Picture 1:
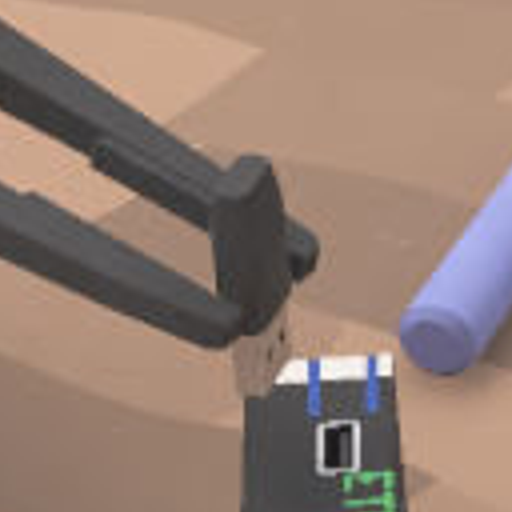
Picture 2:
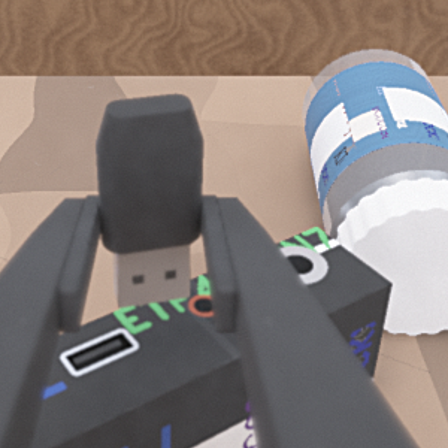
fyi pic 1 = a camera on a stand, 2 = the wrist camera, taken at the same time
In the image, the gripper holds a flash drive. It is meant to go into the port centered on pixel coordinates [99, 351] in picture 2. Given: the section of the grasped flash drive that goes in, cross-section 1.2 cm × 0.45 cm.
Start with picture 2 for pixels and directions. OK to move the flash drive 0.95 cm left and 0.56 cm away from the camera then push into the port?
Not yet. Twist the flash drive 19.3° counterclockwise, as seen from its back end. Then make that move, and push it straight in.
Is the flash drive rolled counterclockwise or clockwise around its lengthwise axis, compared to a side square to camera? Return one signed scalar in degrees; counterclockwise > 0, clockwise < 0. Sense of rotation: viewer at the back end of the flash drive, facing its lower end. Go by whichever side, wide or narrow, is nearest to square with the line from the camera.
12.0
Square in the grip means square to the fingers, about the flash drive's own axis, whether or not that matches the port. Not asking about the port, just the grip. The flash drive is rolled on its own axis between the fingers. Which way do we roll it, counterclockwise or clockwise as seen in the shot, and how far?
Clockwise, 13.0°
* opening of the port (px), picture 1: (338, 447)
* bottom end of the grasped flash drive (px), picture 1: (265, 375)
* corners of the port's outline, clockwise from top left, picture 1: (323, 426), (354, 424), (354, 469), (322, 471)
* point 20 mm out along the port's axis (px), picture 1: (327, 340)
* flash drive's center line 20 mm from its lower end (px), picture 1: (252, 264)
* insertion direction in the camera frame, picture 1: [-0.04, 0.83, 0.56]
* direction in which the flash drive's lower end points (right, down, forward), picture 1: [-0.04, 0.83, 0.56]
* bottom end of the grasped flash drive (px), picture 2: (151, 295)
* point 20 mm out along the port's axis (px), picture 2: (94, 267)
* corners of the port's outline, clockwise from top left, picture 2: (64, 356), (122, 331), (135, 346), (76, 373)
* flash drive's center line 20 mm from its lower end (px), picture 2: (150, 195)
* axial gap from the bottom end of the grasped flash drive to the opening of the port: 1.81 cm
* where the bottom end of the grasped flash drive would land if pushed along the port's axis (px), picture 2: (152, 371)
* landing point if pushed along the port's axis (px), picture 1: (276, 472)
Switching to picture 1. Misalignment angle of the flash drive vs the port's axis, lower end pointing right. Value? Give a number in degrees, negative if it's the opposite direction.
0.0
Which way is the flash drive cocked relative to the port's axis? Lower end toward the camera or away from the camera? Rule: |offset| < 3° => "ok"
ok
